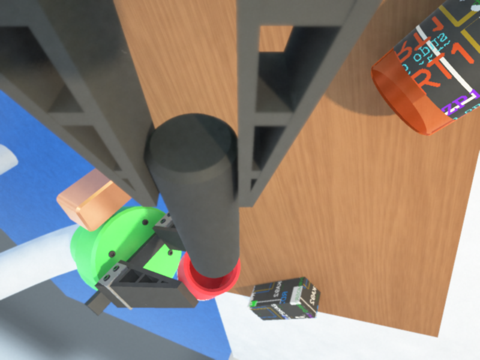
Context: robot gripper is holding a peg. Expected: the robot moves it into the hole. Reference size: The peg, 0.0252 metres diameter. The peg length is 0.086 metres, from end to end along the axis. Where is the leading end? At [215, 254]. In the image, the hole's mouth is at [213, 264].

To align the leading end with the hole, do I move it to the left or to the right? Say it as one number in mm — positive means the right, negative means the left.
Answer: 2.3
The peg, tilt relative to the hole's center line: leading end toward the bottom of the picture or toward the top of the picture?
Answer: Down
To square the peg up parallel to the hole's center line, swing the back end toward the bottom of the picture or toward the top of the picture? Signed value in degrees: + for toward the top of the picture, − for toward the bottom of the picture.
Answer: -5
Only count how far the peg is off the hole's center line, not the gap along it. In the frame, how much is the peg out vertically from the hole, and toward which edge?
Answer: 2.0 mm, toward the top edge
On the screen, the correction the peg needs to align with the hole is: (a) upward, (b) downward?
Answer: (b) downward
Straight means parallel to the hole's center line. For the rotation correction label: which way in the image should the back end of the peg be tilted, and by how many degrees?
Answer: Right, 20°
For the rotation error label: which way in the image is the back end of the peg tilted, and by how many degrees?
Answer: Left, 20°
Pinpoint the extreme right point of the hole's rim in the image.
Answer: [234, 265]
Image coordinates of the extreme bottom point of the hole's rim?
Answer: [211, 288]
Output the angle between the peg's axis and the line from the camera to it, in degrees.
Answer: 20°
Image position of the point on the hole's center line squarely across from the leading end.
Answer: [219, 258]
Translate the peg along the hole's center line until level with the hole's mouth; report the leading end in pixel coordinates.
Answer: [209, 260]
